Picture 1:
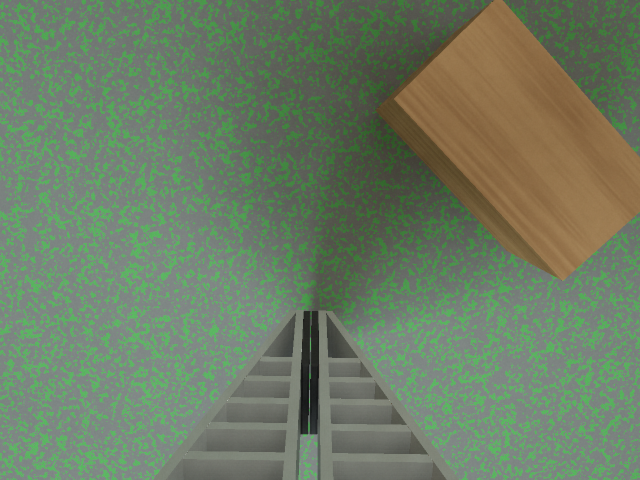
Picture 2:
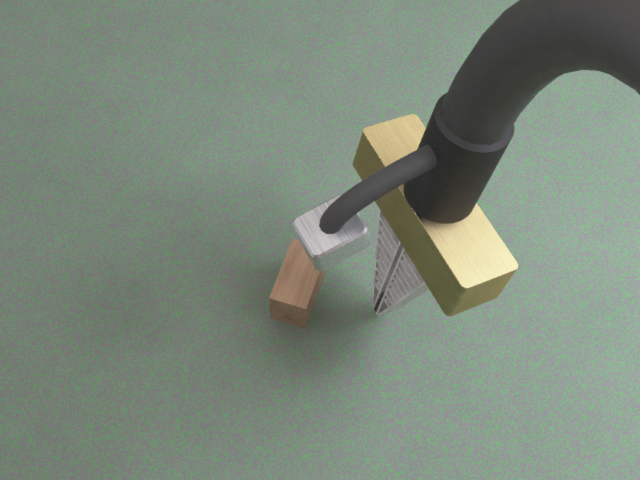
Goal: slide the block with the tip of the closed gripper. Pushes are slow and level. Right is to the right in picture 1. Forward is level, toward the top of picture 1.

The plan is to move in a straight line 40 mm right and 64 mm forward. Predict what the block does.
It slides, and turns clockwise by about 45° (seen from above).

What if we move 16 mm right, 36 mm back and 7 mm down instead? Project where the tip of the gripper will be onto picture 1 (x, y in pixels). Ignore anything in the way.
[367, 455]

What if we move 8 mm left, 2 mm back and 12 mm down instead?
[283, 336]
